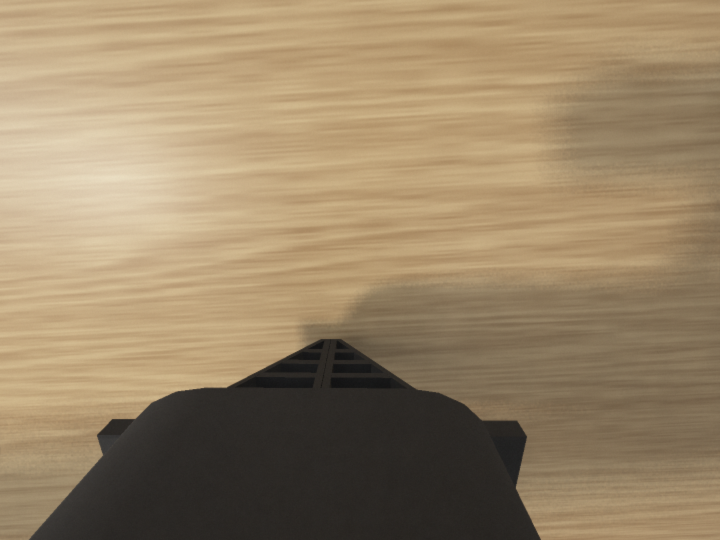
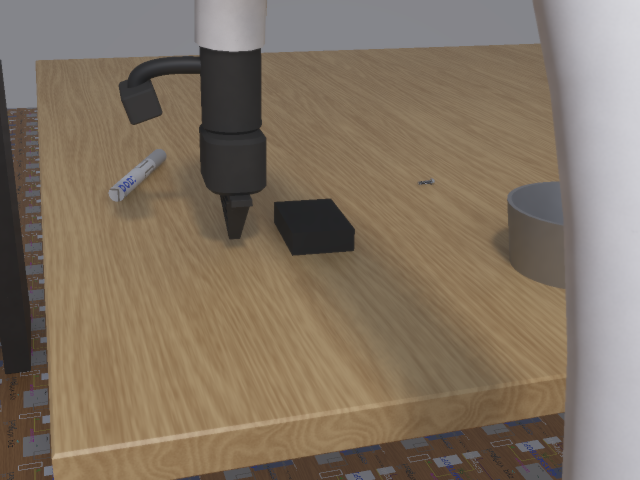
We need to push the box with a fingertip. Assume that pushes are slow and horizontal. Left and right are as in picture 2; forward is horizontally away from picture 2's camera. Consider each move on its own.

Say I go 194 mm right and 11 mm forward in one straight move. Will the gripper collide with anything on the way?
Yes

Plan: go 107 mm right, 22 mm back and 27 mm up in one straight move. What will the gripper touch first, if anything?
The box

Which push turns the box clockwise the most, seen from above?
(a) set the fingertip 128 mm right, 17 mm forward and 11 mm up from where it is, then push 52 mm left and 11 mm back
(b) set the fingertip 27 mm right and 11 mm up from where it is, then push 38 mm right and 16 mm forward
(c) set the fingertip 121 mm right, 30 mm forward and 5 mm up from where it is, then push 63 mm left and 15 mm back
(a)
